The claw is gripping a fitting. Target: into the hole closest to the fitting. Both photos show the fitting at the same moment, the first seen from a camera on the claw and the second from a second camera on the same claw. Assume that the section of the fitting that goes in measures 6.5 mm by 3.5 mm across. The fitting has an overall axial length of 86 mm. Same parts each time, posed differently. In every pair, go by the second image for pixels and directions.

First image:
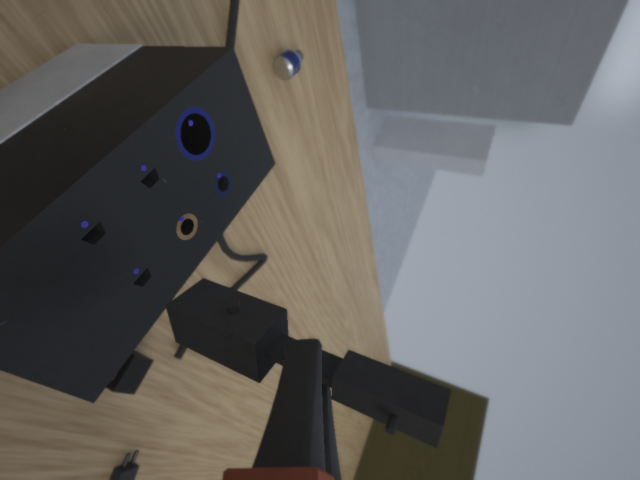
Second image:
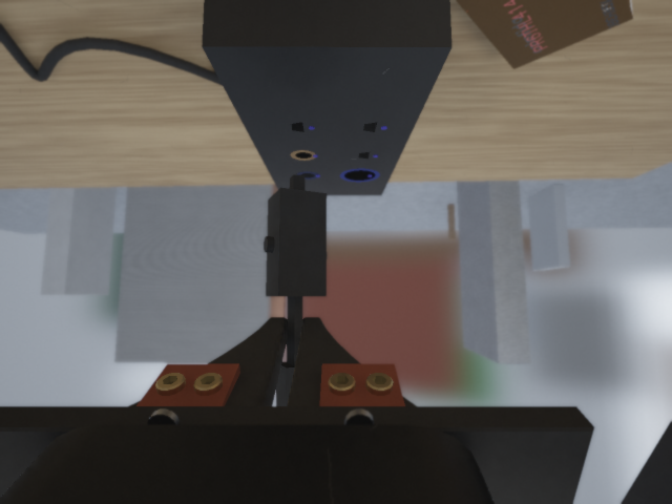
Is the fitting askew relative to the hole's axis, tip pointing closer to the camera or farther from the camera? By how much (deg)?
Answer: 0 degrees
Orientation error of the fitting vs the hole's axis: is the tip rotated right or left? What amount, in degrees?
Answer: 0 degrees
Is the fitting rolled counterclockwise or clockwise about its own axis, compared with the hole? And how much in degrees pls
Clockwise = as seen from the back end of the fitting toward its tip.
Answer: 24 degrees clockwise
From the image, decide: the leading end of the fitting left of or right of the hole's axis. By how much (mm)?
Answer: 0.0 mm
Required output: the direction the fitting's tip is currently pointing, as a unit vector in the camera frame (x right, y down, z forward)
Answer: [0.00, -0.99, 0.12]
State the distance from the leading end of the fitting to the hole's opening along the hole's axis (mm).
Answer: 19.1

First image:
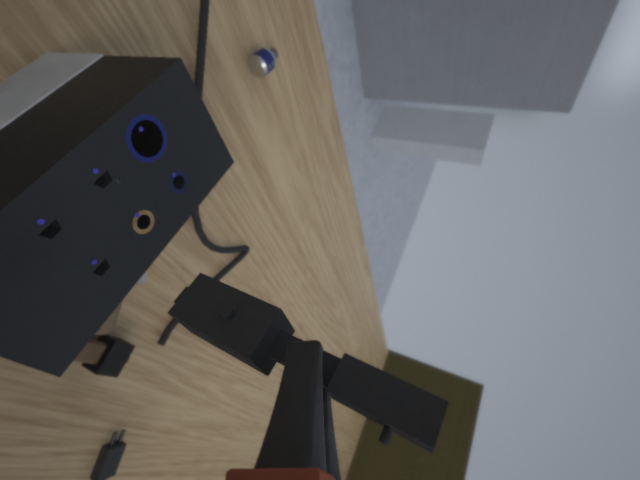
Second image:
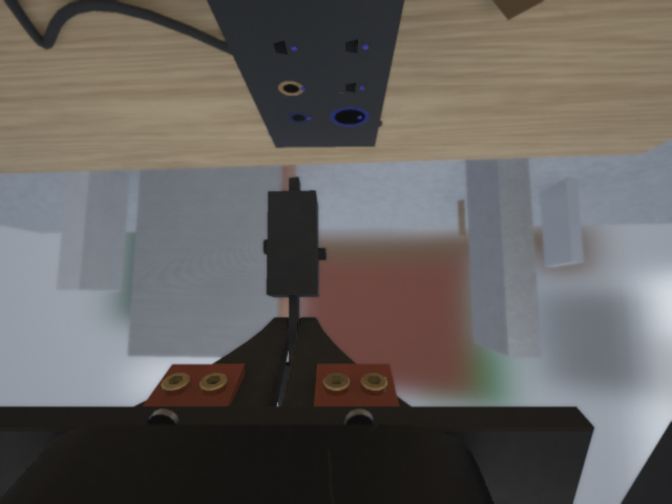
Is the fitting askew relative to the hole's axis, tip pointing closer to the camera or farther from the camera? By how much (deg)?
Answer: 4 degrees farther
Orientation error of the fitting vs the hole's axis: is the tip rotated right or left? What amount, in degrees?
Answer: 1 degree left
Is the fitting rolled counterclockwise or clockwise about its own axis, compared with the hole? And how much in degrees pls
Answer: 1 degree clockwise
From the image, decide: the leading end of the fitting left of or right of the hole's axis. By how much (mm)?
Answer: 5.7 mm right
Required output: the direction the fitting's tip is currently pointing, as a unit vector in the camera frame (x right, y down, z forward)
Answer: [-0.02, -0.98, 0.18]
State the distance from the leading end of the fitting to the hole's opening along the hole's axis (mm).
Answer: 48.0
